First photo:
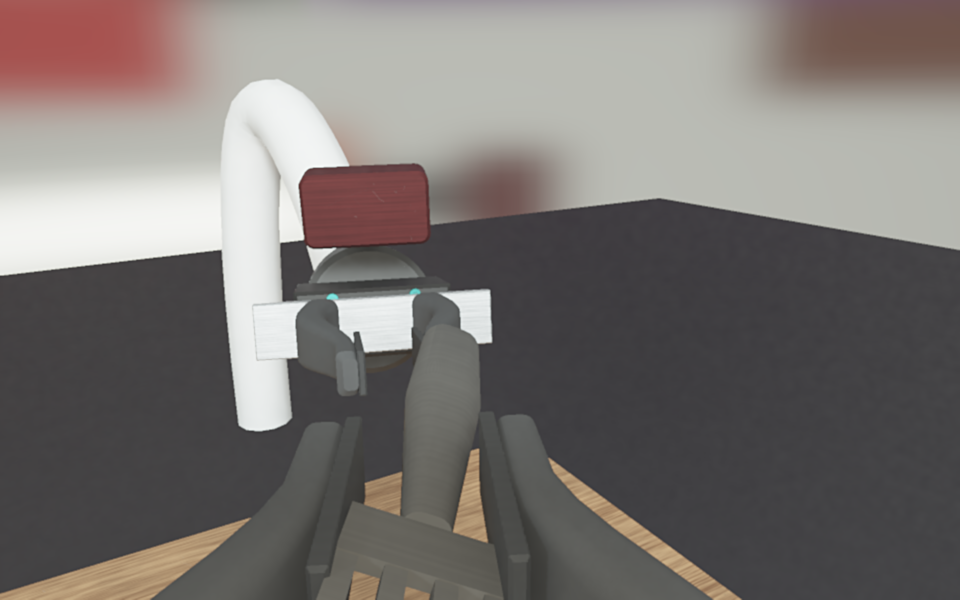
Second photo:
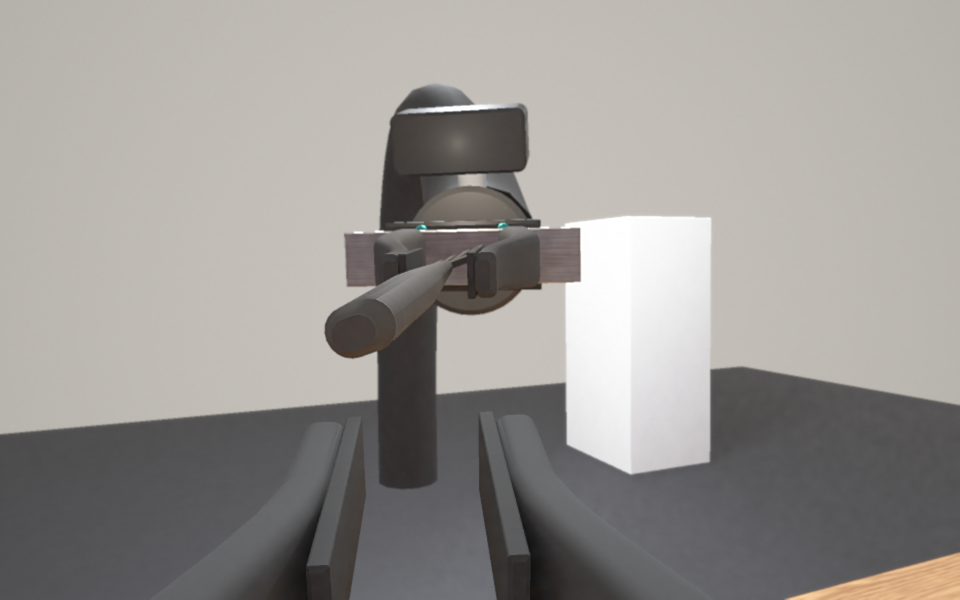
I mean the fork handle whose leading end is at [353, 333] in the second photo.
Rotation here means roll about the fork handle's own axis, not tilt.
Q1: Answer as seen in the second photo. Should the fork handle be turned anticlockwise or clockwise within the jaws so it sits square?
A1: clockwise

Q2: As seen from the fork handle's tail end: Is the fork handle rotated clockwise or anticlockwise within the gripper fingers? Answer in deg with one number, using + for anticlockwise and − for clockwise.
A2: -19

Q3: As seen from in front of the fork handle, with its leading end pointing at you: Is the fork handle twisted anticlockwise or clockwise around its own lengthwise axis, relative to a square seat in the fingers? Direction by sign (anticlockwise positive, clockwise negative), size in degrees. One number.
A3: 19
